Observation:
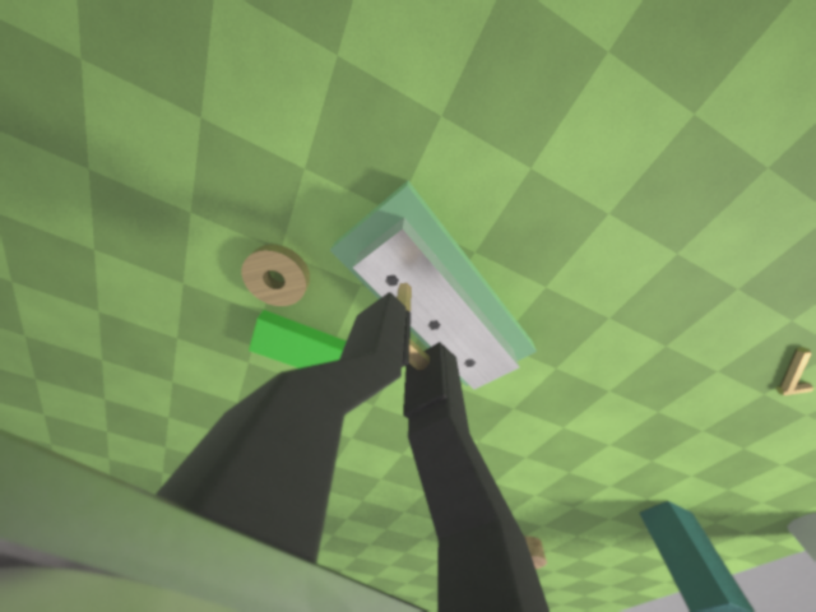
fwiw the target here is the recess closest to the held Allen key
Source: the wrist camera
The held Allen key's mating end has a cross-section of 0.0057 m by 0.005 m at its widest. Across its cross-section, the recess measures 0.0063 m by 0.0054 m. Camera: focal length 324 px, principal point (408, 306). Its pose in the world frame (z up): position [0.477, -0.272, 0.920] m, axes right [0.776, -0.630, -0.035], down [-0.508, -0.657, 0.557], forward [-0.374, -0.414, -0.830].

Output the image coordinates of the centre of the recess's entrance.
(392, 280)
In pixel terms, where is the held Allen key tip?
(404, 287)
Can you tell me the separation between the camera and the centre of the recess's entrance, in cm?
13.7 cm
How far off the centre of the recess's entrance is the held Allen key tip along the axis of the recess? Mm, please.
10.4 mm
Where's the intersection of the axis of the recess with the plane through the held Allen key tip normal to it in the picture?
(390, 293)
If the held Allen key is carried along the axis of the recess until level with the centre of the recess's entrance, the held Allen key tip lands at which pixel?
(405, 275)
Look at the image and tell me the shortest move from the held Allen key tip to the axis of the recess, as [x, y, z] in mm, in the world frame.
[-6.3, 1.6, 0.0]
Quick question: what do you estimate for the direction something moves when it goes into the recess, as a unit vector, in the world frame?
[0.00, 0.00, -1.00]
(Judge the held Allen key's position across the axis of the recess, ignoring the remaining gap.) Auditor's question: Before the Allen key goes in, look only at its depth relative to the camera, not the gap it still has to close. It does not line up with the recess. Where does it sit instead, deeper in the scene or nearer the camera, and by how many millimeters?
Nearer the camera, 3.4 mm
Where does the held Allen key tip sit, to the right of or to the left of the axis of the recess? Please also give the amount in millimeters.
Right, 5.5 mm
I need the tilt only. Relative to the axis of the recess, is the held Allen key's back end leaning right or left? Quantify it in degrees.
0.0°
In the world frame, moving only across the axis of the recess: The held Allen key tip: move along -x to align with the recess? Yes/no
Yes
